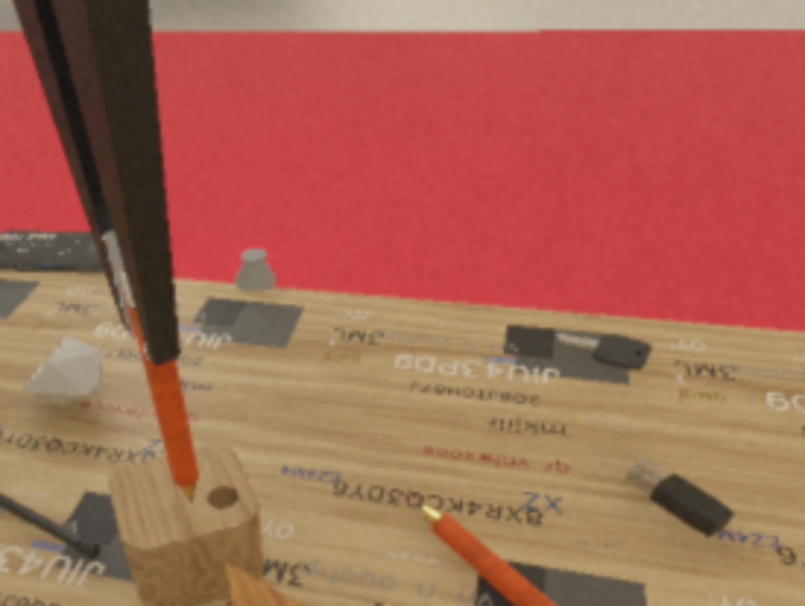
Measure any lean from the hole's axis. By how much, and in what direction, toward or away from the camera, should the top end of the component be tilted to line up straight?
7° away from the camera

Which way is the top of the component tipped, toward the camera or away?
toward

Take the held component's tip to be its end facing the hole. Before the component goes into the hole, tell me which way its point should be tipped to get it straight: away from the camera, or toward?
Toward

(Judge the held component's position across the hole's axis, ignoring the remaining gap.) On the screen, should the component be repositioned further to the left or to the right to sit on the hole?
It should be repositioned further to the right.

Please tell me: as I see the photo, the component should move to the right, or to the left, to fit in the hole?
To the right
